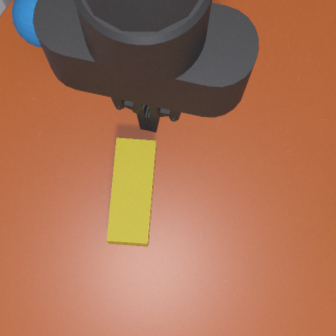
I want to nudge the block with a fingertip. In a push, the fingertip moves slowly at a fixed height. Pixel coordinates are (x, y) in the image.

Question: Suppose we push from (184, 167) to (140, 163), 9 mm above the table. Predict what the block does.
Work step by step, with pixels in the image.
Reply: In the image, it goes mostly left.
The center of mass is at (132, 192).
The push's line passes above the center of mass.
Pushing left, above the center of mass, turns it counterclockwise.
Answer: It slides, and turns counterclockwise by about 25° (seen from above).
